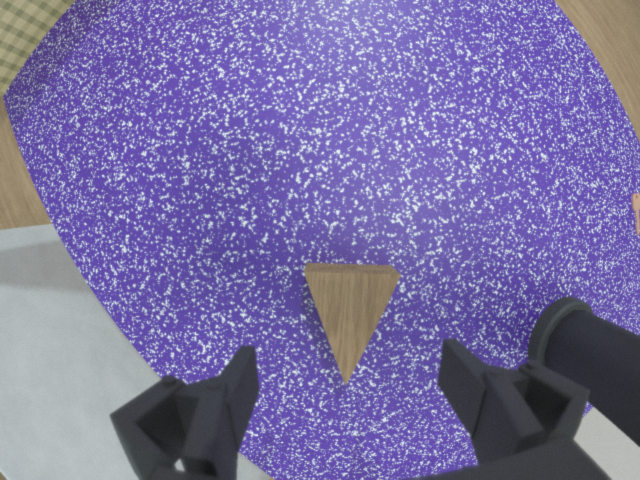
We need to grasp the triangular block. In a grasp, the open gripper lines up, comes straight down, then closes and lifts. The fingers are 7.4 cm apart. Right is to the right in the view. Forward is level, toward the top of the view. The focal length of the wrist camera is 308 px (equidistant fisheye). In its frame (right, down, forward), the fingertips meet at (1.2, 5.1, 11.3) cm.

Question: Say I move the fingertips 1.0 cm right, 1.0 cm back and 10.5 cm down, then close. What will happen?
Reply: It's held firmly, and lifts cleanly.

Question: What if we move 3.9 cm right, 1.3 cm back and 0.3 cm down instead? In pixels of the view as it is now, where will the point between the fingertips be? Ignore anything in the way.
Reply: (436, 385)

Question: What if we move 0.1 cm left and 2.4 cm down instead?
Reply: (343, 344)
